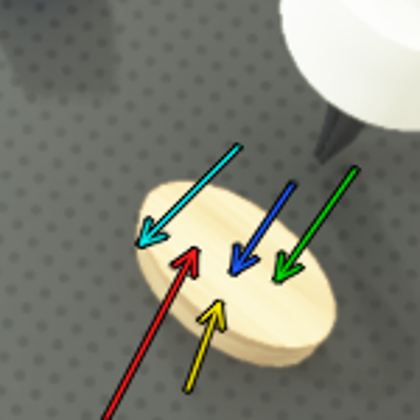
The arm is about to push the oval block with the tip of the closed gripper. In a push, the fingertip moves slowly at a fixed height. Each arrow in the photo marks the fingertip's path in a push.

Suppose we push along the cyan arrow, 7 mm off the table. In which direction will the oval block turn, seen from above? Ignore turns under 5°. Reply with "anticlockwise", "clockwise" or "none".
anticlockwise
